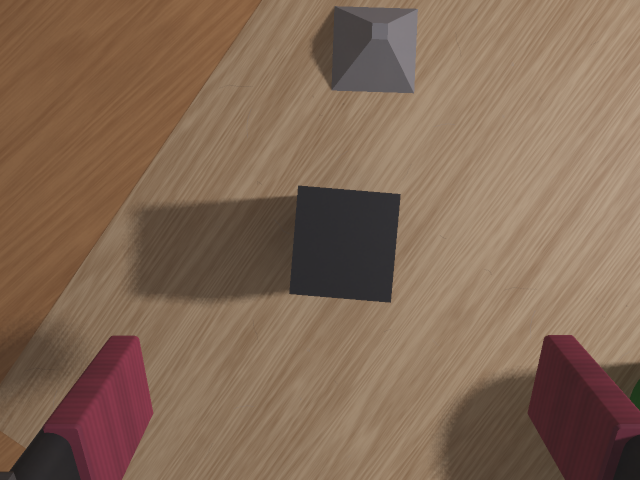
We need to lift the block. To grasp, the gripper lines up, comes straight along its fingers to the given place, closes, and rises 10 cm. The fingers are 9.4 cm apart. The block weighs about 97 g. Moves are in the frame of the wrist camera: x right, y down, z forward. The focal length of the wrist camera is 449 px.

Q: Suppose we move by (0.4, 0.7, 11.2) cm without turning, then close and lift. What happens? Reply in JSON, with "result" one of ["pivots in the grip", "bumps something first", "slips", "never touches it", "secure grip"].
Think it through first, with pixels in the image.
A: Open fingertips: (241, 322) and (432, 321)
Their height above the table: 1.9 cm
Way in: clear.
Between the pads: nothing. They close 0.8 cm to the side of it.
Answer: {"result": "never touches it"}
